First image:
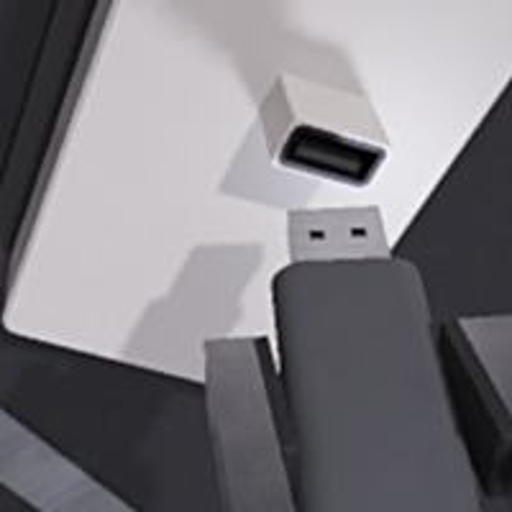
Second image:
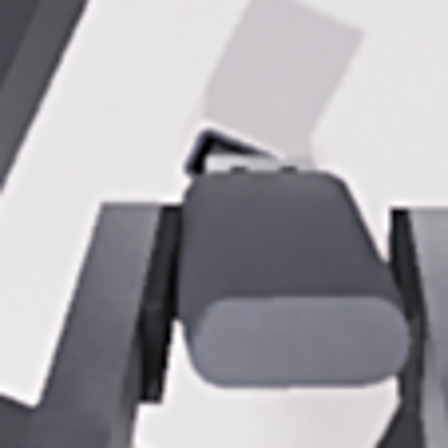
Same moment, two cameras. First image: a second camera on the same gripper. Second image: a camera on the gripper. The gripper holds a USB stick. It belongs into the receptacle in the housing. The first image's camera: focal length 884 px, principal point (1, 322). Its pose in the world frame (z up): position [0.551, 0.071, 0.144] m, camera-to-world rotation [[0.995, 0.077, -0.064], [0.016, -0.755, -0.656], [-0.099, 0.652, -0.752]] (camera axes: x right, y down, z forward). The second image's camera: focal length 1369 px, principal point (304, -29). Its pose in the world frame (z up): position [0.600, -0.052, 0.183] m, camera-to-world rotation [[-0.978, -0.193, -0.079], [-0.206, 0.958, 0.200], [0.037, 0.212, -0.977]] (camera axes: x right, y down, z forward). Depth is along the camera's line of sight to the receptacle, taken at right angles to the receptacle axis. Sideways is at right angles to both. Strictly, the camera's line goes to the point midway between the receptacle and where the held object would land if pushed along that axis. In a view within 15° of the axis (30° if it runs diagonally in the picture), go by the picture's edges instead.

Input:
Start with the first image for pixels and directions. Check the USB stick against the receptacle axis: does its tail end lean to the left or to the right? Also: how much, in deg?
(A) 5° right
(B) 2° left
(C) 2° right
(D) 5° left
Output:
D
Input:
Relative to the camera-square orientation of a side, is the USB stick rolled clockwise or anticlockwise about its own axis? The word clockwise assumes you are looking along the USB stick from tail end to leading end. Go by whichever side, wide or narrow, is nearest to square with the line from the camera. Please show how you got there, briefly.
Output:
Across its leading end, its midline runs from (286, 221) to (377, 216)
Square to the camera, that would run from (286, 227) to (377, 209)
So it's rolled about 12° clockwise
Answer: clockwise
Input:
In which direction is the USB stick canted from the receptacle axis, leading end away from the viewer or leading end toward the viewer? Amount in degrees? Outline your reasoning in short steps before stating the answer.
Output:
If it were straight, the USB stick would be seen about 36° from end-on
It's seen about 42° from end-on
Its tail end leans 42 - 36 = 6° away from the viewer, so its leading end points toward the viewer
Answer: toward, 6°
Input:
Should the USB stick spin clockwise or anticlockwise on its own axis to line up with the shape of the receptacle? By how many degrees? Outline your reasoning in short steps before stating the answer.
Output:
Across its leading end, its midline runs from (286, 221) to (377, 216)
Matched to the receptacle, that would run from (291, 207) to (371, 230)
So it's rolled about 24° anticlockwise
Answer: clockwise, 24°
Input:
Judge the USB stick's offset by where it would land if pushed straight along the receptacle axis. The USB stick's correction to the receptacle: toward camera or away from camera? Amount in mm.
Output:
Toward camera, 2.9 mm.
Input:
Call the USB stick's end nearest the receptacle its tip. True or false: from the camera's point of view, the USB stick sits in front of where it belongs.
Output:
False
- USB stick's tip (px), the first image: (331, 218)
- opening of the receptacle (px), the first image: (331, 156)
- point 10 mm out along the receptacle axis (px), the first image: (345, 193)
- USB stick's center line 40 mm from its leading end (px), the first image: (375, 457)
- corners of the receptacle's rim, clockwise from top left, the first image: (299, 129), (381, 153), (362, 183), (282, 159)
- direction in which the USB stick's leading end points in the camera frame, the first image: [0.13, -0.73, 0.67]
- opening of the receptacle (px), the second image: (245, 172)
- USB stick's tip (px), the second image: (260, 175)
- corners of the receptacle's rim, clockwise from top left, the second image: (206, 132), (302, 175), (284, 212), (188, 170)
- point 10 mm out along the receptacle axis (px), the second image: (245, 204)
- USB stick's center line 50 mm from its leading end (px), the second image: (298, 342)
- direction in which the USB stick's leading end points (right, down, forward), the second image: [-0.09, -0.11, 0.99]
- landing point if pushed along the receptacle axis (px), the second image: (259, 144)
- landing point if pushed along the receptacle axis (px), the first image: (318, 178)
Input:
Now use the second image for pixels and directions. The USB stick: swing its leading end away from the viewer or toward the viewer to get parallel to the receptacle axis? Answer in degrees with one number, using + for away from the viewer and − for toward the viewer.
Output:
-6
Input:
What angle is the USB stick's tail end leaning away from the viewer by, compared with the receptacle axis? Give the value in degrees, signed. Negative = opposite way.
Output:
-6
